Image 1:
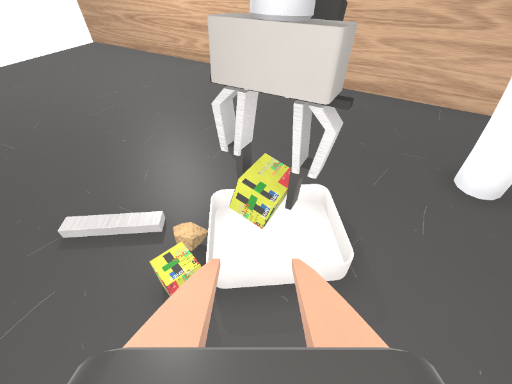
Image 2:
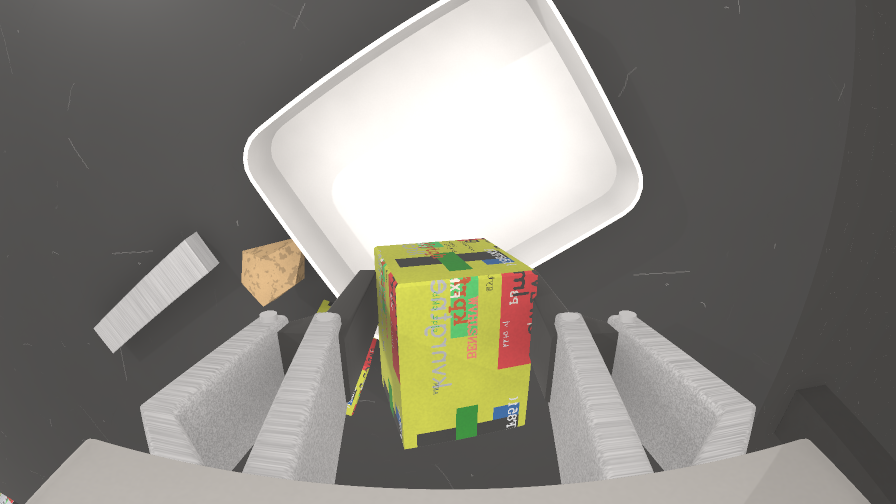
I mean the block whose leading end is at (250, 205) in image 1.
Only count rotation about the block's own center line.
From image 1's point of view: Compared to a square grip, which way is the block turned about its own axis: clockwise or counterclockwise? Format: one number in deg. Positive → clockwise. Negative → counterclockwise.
+17
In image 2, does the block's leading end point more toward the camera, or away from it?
Away
